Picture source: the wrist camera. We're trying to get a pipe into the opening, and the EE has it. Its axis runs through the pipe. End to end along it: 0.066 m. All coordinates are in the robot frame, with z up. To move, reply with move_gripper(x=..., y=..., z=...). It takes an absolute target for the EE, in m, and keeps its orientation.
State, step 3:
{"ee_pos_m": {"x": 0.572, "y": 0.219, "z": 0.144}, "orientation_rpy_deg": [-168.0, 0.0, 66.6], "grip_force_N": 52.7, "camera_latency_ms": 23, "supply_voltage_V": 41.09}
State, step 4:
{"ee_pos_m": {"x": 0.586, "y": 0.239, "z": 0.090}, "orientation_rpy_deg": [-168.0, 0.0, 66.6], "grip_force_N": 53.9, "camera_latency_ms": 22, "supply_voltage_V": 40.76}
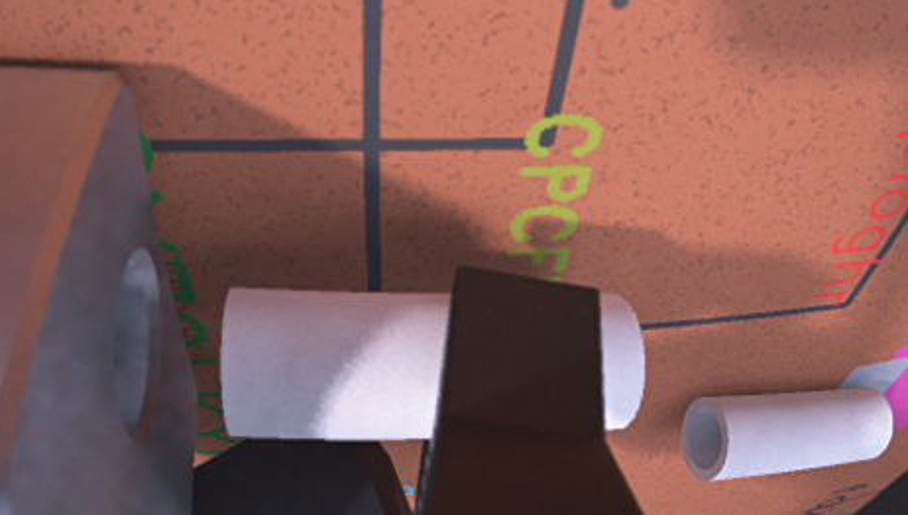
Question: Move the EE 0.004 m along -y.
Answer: move_gripper(x=0.586, y=0.235, z=0.090)
